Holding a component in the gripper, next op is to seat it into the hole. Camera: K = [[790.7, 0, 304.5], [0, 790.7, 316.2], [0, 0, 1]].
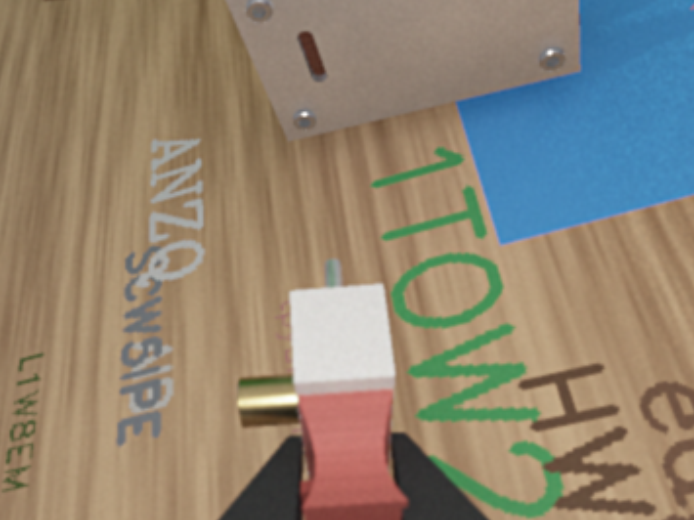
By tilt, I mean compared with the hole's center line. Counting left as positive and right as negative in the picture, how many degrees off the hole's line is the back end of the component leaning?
-2°
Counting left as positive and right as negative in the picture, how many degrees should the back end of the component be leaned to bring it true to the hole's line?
2°
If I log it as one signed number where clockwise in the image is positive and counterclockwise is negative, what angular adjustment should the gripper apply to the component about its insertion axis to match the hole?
-14°
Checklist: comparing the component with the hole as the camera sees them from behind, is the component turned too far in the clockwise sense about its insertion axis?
Yes
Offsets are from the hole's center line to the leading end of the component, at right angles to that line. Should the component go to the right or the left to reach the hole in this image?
The left
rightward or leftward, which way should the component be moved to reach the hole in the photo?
leftward
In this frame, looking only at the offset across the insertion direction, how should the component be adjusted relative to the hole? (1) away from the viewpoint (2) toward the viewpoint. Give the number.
2
